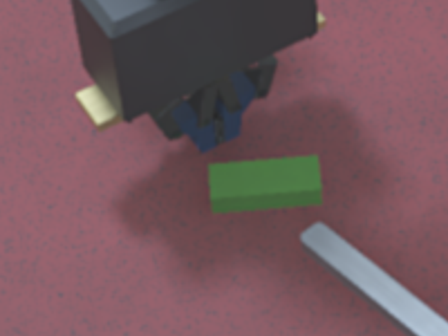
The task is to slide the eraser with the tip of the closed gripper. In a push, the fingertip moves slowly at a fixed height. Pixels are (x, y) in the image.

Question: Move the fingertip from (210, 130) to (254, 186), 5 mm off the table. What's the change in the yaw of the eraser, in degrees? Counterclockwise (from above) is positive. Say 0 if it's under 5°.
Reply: 27
